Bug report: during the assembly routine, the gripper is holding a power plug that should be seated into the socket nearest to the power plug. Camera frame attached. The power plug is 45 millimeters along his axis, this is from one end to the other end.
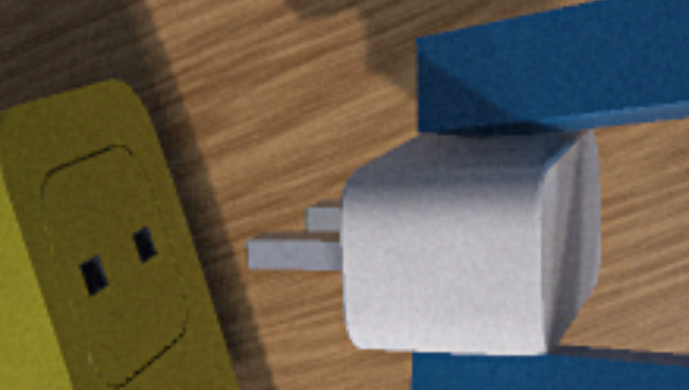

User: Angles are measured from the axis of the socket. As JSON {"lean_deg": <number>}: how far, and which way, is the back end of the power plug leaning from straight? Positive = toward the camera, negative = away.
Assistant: {"lean_deg": 7}
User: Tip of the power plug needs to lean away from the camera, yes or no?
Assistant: No
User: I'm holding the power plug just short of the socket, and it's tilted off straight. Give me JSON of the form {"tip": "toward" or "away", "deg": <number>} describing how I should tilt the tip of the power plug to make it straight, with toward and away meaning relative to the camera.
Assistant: {"tip": "toward", "deg": 7}
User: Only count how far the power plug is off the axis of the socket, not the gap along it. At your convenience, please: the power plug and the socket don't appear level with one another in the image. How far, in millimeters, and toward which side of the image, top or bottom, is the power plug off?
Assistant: Toward the bottom, 3 mm
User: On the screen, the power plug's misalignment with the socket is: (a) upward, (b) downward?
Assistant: (b) downward
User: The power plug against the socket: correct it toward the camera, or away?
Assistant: away
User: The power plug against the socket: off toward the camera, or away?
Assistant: toward the camera
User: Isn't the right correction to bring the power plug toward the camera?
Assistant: No
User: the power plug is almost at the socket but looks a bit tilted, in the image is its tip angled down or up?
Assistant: its tip is angled up.
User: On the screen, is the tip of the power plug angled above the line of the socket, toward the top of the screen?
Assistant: Yes
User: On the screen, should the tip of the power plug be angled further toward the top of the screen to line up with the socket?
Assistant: No
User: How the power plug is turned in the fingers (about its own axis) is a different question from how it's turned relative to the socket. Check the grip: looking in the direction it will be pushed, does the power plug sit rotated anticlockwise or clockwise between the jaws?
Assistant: It sits rotated anticlockwise between the jaws.
